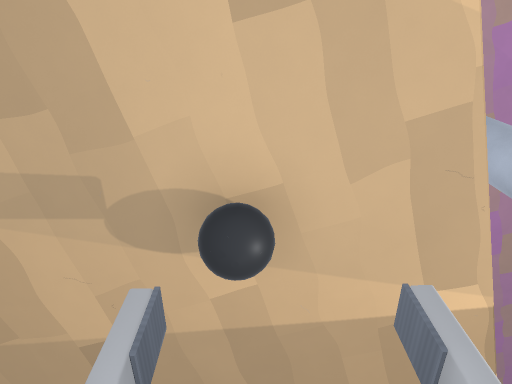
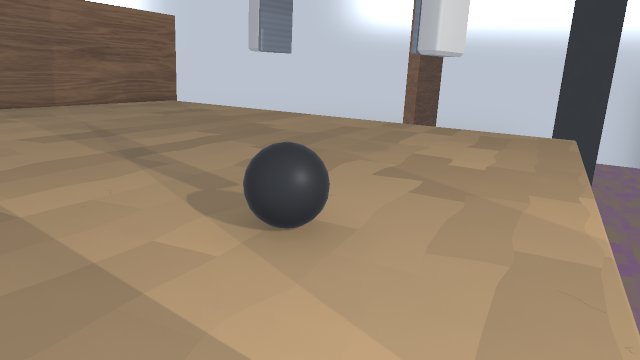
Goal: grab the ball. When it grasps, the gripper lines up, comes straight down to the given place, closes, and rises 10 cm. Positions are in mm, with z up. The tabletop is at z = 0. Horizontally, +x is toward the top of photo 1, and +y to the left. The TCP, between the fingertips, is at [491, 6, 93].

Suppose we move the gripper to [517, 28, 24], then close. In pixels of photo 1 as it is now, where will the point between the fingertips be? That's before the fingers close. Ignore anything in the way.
[234, 181]

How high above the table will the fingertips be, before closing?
24 mm

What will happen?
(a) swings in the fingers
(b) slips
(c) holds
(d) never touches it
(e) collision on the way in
d
